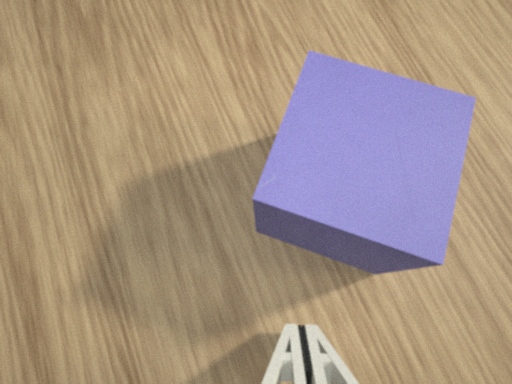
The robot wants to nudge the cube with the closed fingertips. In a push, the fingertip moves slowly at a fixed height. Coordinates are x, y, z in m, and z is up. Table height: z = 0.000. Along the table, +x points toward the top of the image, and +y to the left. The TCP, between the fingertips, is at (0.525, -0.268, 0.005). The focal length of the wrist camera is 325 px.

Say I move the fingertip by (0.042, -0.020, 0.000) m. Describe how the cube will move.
It slides, and turns counterclockwise by about 20° (seen from above).

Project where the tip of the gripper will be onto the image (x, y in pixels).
(347, 218)

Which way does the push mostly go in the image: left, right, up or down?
up

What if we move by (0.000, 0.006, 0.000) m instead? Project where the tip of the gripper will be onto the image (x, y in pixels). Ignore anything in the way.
(284, 333)

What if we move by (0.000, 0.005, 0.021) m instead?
(292, 342)
